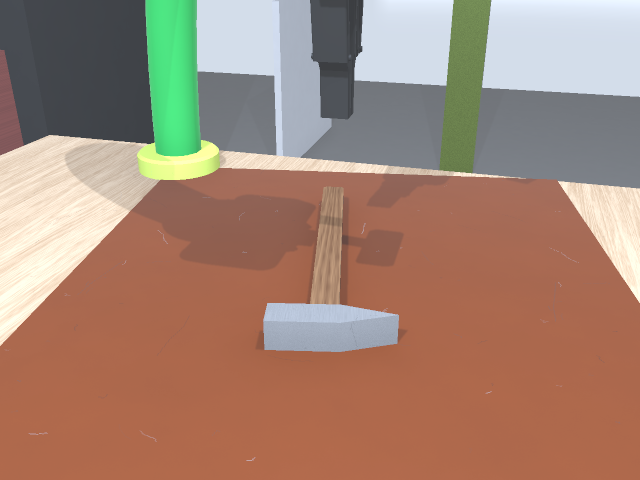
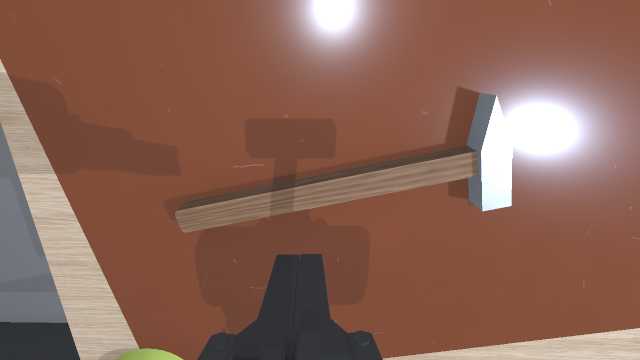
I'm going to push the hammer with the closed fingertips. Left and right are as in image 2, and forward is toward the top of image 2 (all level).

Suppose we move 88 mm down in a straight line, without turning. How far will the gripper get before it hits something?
All the way
